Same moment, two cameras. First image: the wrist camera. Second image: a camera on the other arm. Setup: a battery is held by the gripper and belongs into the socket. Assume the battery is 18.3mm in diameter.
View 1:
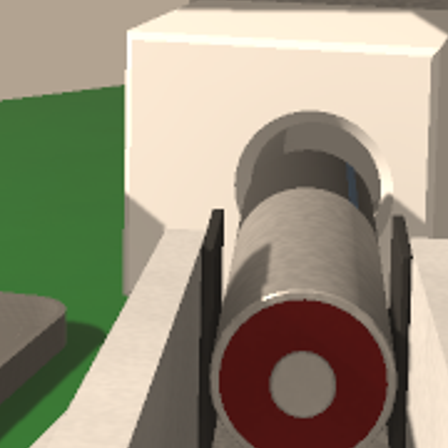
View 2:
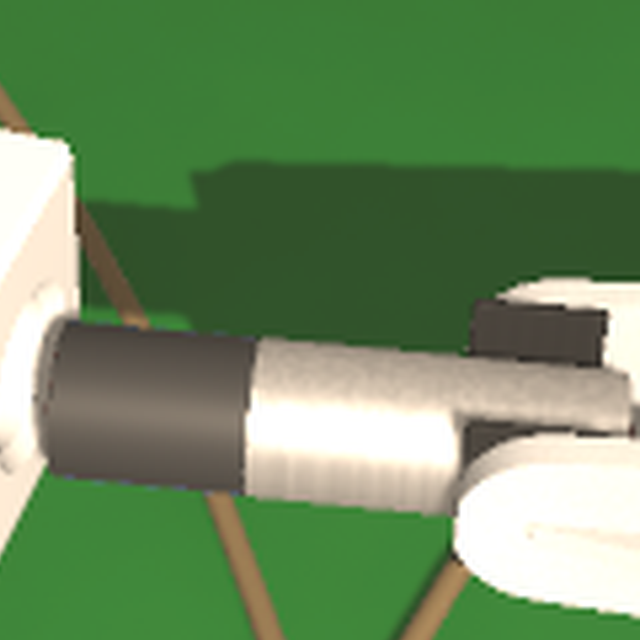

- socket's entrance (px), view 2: (31, 376)
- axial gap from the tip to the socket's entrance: 3 mm
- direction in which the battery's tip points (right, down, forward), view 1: [0.04, -0.11, 0.99]
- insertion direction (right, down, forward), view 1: [0.21, -0.11, 0.97]
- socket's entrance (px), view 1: (313, 190)
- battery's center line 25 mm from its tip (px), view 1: (306, 264)

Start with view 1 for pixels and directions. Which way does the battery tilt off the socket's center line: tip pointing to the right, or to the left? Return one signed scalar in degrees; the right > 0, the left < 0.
-10
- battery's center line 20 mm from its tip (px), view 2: (230, 414)
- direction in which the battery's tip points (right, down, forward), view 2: [-0.99, -0.09, 0.07]
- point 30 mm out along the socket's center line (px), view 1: (270, 246)
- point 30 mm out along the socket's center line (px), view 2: (280, 432)
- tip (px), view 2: (59, 398)

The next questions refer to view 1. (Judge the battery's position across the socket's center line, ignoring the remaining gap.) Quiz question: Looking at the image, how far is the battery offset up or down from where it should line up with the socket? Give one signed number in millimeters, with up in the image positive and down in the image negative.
-2 mm

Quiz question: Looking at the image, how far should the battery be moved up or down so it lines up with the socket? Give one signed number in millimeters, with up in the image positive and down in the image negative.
+2 mm
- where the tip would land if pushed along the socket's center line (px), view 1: (312, 207)
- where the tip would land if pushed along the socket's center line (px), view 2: (32, 392)
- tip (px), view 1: (308, 213)

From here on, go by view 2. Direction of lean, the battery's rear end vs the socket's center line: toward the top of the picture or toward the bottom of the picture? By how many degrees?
7 degrees up

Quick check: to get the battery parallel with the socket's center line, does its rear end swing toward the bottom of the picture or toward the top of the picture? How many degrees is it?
7 degrees down

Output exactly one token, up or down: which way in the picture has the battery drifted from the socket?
down

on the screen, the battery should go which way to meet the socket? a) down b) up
b
